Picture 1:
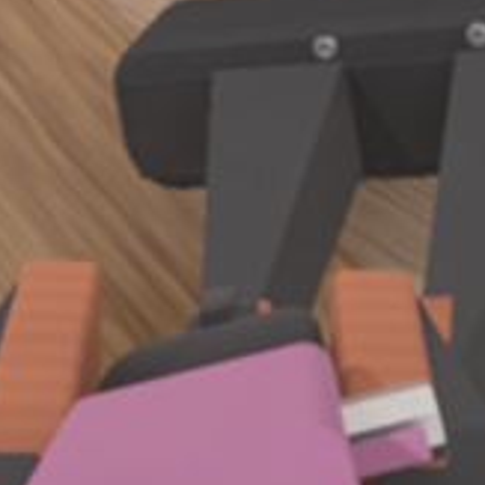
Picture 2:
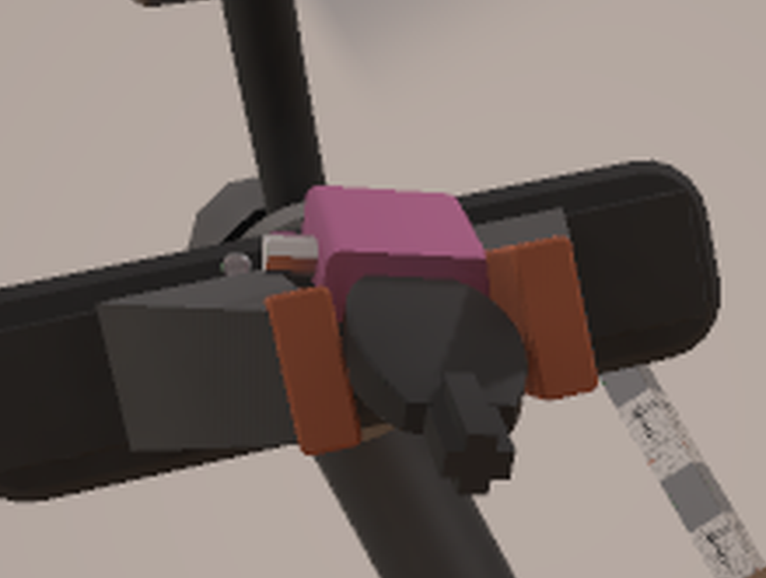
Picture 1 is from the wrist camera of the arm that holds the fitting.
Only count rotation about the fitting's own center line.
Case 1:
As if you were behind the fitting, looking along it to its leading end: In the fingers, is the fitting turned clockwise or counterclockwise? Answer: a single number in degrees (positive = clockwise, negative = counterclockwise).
-15

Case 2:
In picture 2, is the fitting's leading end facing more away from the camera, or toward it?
Toward

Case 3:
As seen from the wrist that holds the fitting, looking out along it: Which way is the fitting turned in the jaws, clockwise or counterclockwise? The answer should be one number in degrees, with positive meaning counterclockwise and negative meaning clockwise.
15
